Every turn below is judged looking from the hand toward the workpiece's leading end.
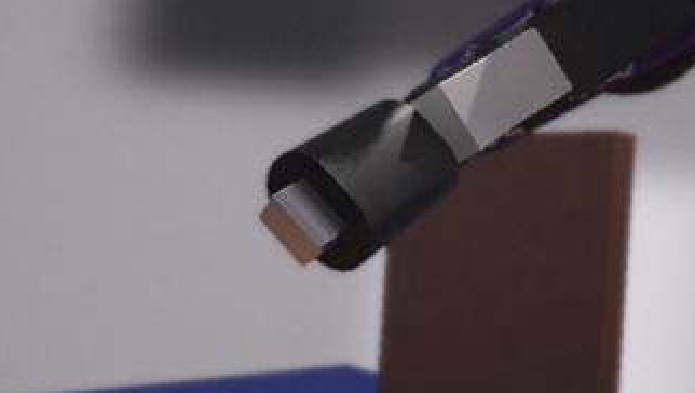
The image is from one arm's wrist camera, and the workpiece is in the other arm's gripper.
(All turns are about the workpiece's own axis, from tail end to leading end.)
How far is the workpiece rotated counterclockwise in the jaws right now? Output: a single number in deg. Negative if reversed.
-14
